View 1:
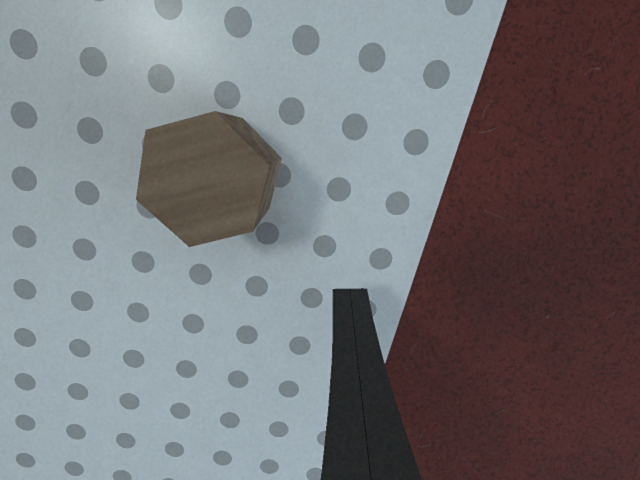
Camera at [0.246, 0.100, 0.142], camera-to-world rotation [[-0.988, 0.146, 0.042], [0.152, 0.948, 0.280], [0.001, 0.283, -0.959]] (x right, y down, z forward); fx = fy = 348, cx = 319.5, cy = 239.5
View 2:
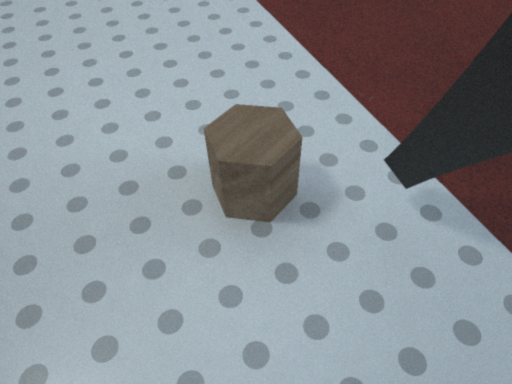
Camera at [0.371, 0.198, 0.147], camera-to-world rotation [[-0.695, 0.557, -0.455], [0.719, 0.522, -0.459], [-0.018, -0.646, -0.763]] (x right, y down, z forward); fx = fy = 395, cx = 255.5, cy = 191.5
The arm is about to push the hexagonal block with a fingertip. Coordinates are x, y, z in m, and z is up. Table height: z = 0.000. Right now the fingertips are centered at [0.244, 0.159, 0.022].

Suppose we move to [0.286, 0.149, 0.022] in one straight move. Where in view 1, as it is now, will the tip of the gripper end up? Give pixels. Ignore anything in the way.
[235, 289]

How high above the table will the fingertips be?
0.022 m

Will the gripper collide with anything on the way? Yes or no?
No
